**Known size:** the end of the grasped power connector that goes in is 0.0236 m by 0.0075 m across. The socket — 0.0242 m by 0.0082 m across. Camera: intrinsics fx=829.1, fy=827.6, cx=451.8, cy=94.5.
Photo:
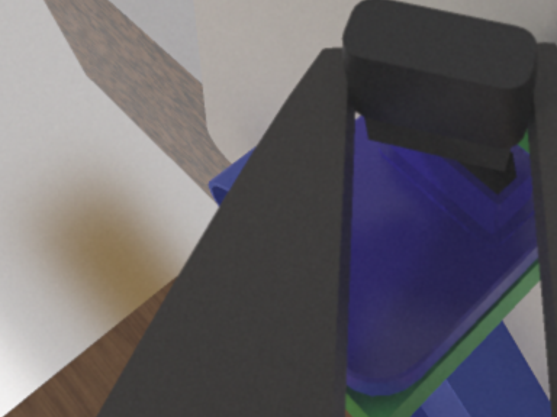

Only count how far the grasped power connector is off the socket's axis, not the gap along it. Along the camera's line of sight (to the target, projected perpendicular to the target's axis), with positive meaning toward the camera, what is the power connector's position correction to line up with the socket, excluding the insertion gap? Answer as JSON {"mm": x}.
{"mm": -4}
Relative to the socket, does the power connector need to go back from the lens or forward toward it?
Back from the lens, 4 mm.
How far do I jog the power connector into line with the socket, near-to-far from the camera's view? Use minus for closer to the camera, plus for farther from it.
+4 mm
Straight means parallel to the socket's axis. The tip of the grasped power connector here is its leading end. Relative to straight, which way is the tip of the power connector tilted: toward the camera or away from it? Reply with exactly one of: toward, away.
away
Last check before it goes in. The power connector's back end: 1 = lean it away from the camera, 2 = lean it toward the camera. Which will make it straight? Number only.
1
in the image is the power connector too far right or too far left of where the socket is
too far left
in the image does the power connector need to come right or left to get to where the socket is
right
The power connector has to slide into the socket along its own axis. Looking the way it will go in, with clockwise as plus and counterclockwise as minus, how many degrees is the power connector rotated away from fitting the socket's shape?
-29.0°
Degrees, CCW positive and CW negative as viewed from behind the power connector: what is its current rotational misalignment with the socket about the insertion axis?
29.0°
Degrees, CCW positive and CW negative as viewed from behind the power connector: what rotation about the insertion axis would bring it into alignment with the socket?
-29.0°
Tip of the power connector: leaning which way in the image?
Right
